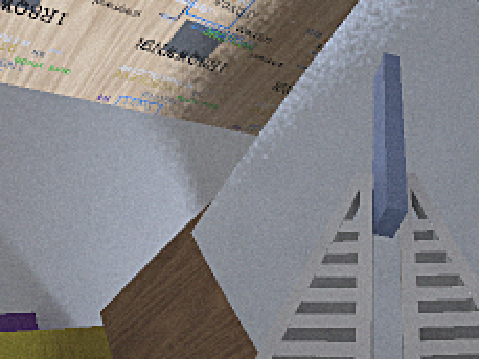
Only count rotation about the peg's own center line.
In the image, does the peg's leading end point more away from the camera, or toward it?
away

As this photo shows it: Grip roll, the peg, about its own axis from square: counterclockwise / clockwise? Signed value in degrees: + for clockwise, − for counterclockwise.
19
